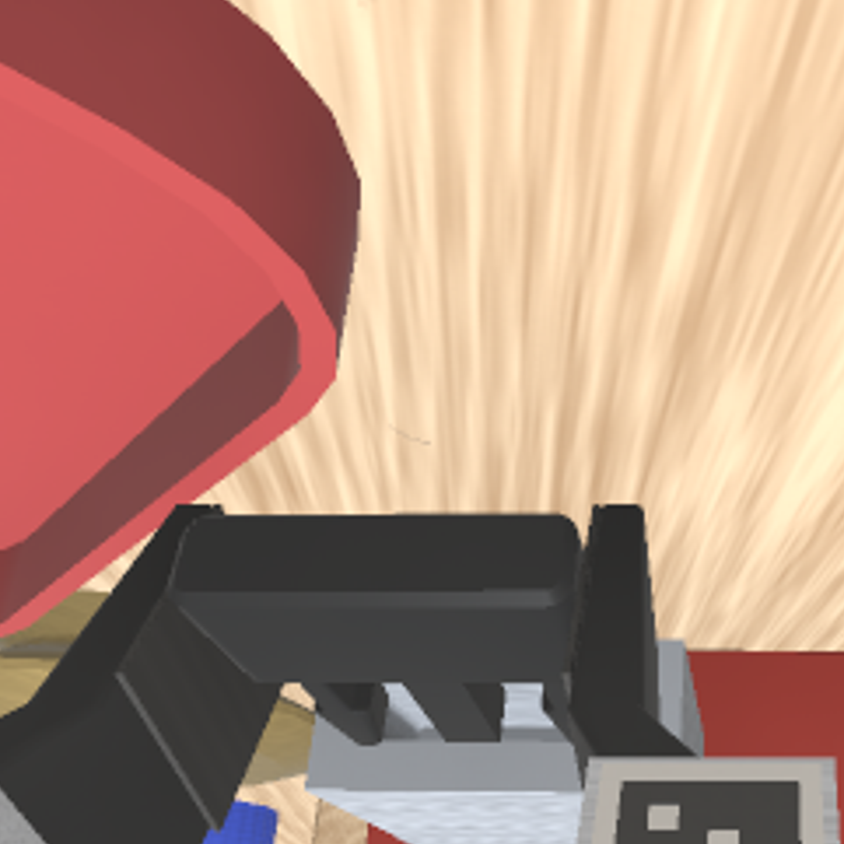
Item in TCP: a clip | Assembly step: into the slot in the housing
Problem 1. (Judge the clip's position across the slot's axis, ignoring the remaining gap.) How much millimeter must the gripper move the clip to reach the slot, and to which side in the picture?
1.8 mm to the right

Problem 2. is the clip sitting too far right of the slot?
no

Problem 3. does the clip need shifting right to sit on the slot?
yes

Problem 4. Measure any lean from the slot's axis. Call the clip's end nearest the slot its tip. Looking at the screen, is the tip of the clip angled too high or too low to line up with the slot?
Too low

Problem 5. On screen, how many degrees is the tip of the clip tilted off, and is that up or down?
7°, down

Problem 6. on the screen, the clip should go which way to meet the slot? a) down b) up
b

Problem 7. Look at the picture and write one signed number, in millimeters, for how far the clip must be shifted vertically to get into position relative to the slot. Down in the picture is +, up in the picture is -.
-1.4 mm

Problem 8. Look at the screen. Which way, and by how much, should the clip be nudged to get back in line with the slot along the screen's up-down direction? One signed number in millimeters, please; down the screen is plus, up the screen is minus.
-1.4 mm
